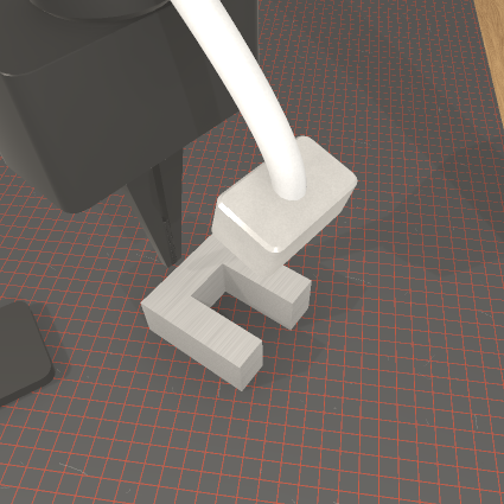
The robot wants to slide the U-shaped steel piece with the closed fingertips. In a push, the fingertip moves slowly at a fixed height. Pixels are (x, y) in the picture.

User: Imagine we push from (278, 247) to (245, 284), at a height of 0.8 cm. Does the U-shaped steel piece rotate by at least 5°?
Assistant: No
